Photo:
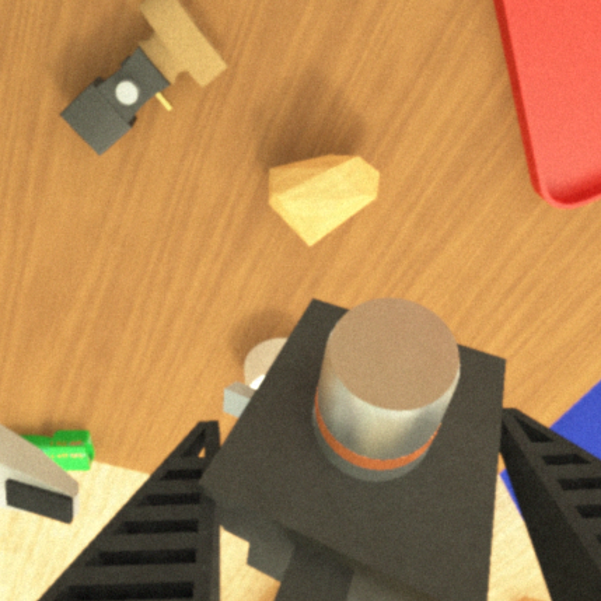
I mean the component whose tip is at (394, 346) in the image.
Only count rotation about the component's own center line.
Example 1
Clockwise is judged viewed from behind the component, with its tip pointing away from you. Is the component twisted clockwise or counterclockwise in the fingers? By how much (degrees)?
counterclockwise, 26°
